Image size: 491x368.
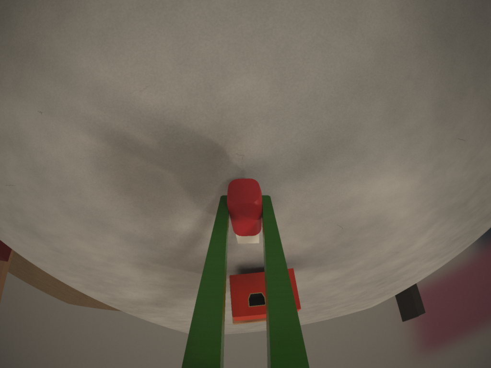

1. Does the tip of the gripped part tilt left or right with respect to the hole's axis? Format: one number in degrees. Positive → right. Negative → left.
1
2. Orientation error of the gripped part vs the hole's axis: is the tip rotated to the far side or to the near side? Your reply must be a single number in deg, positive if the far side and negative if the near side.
5
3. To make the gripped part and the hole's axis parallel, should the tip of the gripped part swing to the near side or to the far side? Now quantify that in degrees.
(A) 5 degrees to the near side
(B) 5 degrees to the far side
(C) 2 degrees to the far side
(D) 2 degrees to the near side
A
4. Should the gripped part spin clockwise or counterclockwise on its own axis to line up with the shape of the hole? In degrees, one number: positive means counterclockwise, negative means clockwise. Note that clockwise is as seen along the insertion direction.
5
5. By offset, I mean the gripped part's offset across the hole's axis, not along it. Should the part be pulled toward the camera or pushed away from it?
pulled
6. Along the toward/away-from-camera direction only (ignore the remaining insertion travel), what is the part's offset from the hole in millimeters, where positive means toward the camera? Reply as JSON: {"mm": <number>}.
{"mm": -24.9}
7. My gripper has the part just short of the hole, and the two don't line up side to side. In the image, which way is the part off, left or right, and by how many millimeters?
Left, 6.9 mm
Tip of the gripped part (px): (248,235)
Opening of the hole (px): (256,299)
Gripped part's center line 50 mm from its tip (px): (244,193)
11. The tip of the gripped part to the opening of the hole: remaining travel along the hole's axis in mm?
Unclear from nearly end-on: probably 75 to 98 mm. A look from the side would help.
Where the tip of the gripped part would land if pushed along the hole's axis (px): (249,274)
